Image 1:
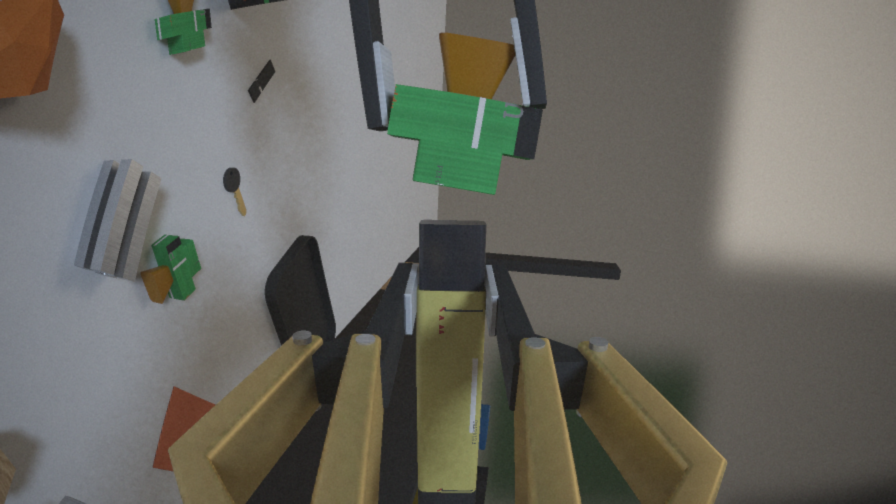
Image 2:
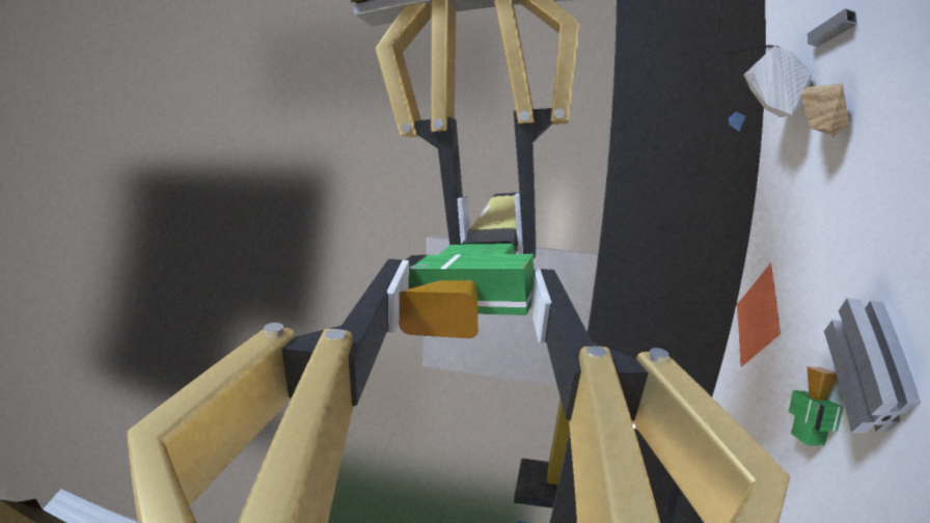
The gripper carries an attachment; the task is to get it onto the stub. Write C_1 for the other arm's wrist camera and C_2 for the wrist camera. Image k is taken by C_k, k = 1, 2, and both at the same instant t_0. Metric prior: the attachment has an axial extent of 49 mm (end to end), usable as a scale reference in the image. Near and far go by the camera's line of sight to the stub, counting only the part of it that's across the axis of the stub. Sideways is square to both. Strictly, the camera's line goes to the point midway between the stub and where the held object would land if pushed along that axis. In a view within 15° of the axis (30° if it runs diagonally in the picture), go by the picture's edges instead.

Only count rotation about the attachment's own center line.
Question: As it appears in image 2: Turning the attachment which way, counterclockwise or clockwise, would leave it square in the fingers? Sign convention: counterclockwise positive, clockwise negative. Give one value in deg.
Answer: -10
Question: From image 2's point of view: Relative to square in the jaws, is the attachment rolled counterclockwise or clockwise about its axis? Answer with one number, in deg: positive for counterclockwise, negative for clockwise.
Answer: 10
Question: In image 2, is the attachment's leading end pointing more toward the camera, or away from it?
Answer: Away
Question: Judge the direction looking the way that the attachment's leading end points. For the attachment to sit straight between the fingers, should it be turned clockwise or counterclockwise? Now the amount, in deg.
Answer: Clockwise, 10 degrees
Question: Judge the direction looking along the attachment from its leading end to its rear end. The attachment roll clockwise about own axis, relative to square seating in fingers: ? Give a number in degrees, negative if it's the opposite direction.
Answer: 10
